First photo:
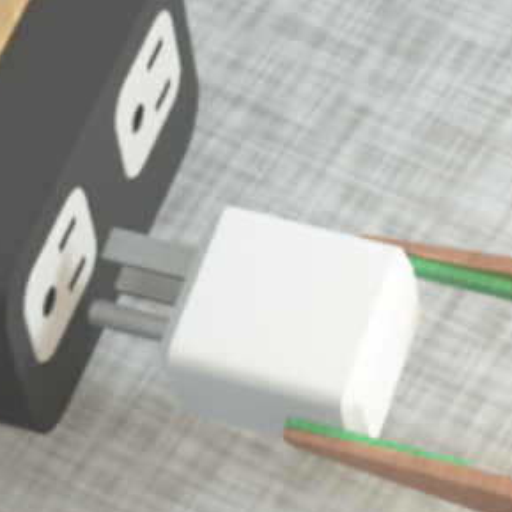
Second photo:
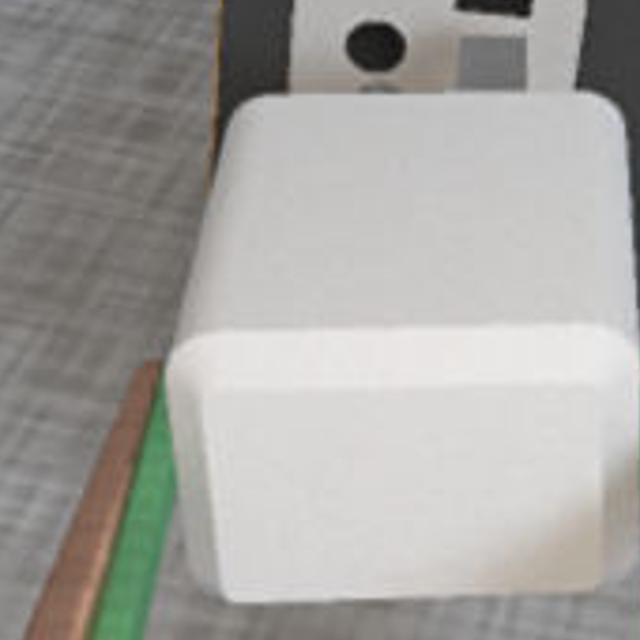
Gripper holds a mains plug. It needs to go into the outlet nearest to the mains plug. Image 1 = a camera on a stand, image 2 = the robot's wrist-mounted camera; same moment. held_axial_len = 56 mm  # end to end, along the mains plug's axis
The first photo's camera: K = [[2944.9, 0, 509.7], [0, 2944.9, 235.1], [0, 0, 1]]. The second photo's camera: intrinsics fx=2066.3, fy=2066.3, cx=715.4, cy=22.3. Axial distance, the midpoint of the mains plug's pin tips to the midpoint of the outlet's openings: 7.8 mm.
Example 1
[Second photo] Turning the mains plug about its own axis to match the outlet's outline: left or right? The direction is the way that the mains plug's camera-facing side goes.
right
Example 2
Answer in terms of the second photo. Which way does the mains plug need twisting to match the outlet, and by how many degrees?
Clockwise, 8°
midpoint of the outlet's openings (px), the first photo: (61, 276)
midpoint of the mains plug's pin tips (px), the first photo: (103, 283)
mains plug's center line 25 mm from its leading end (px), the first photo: (230, 315)
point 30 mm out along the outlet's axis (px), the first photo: (214, 314)
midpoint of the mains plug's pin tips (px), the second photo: (441, 98)
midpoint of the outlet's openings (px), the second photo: (435, 53)
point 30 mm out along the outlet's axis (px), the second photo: (419, 223)
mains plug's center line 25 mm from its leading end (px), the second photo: (429, 248)
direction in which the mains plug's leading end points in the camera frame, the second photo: [-0.07, -0.48, 0.87]
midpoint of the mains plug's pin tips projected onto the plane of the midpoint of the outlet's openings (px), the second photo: (444, 59)
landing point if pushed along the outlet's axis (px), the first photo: (64, 273)
